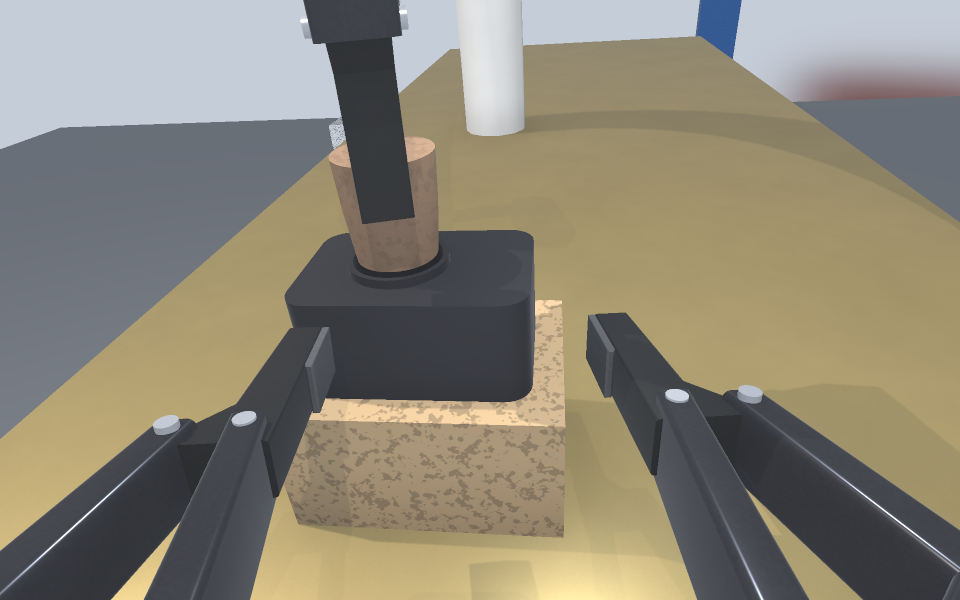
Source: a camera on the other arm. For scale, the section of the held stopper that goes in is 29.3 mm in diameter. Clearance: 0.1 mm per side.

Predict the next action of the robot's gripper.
It's lined up and straight, so slide it straight in.
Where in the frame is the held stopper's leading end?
(398, 252)
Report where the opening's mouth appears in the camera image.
(398, 255)
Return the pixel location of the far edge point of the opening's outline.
(395, 236)
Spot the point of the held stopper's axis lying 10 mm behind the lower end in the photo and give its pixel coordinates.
(393, 224)
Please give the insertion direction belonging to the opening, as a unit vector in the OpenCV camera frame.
[0.07, 0.85, 0.52]
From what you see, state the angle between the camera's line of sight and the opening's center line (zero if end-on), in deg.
64
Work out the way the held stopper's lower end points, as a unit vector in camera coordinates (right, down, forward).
[0.07, 0.85, 0.52]
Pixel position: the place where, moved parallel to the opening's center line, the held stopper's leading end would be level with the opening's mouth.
(398, 255)
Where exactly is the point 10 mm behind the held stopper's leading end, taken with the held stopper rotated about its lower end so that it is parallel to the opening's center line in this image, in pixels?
(393, 224)
